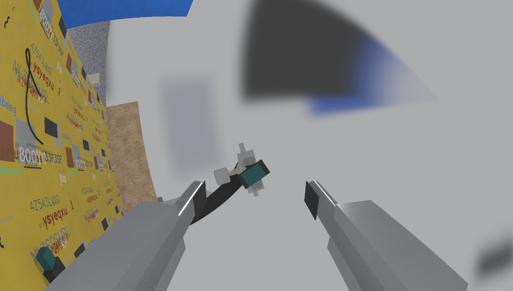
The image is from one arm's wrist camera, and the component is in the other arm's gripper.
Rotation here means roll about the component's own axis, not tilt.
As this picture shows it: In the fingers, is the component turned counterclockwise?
Yes
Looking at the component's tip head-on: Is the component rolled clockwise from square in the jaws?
No
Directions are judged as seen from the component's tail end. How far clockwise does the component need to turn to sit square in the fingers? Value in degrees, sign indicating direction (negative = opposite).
-18
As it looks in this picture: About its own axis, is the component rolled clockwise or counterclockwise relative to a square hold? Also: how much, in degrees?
18° counterclockwise
